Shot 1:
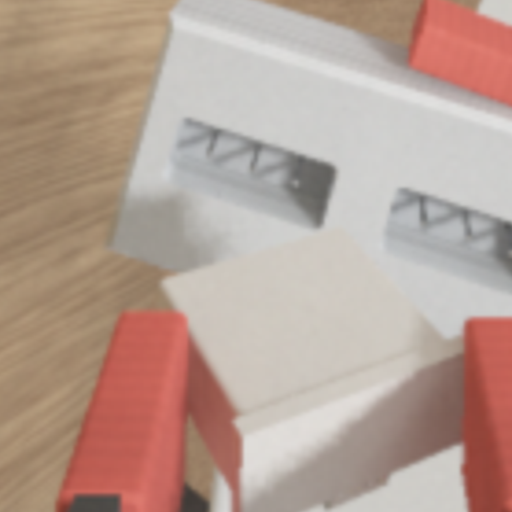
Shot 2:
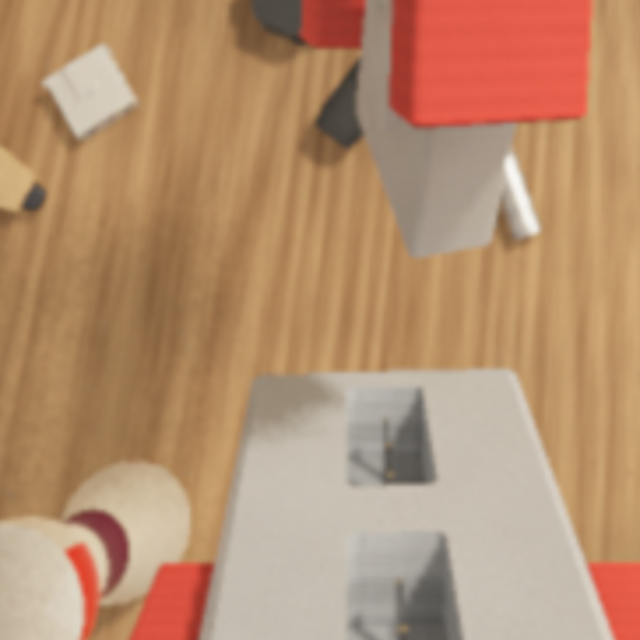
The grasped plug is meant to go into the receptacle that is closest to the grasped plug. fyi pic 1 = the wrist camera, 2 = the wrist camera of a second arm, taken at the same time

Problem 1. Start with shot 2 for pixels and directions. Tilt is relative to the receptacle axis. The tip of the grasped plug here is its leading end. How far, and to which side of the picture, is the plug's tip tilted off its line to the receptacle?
5° to the left
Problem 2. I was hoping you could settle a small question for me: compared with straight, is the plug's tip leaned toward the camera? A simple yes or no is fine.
No
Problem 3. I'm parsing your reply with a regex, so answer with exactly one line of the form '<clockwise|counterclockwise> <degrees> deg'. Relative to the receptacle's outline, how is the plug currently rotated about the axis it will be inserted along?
counterclockwise 15 deg
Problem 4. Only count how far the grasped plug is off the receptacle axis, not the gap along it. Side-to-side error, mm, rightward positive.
3 mm
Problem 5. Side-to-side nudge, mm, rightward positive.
-3 mm
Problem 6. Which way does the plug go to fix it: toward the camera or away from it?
Away from the camera, 4 mm.
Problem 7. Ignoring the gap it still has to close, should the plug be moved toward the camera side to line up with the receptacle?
No
